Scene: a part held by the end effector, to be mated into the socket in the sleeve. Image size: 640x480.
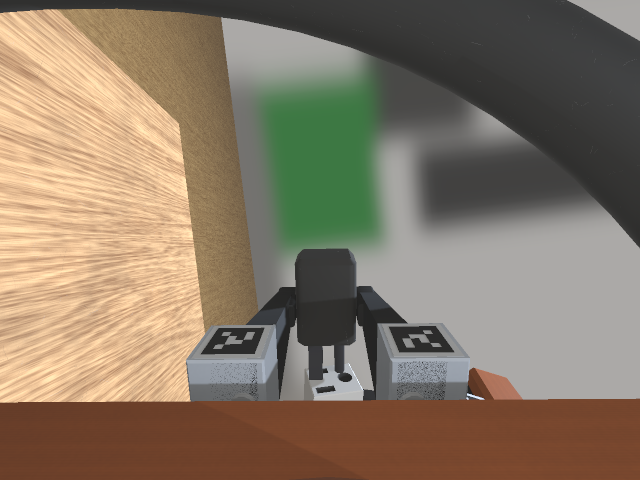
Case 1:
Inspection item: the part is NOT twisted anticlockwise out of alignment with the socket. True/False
True
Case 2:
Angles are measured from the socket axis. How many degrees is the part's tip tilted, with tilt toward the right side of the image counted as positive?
3°
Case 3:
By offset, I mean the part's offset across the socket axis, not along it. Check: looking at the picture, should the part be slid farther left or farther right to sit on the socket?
Farther right
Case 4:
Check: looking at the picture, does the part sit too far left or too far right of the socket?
Too far left
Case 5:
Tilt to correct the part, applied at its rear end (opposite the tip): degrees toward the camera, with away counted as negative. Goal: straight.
2°
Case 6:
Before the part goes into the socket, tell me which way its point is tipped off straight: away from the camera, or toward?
Toward
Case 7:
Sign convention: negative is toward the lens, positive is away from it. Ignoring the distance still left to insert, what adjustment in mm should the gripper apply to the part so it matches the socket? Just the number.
-3.9
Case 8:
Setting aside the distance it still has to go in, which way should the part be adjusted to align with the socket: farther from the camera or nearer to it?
Nearer
